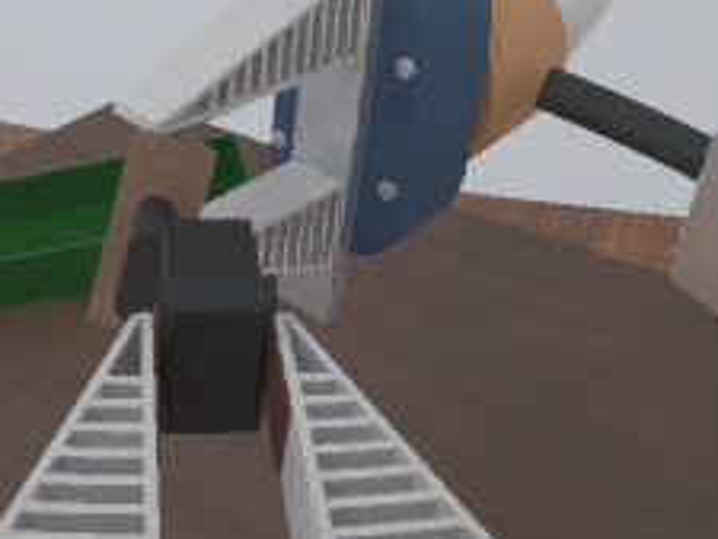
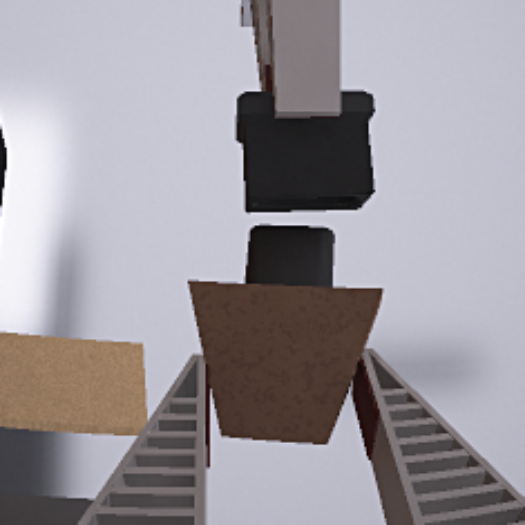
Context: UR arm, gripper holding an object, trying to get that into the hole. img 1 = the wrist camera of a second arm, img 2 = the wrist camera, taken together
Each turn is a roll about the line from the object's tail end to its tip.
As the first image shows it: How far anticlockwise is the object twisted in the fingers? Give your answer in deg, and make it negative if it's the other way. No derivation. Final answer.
-11
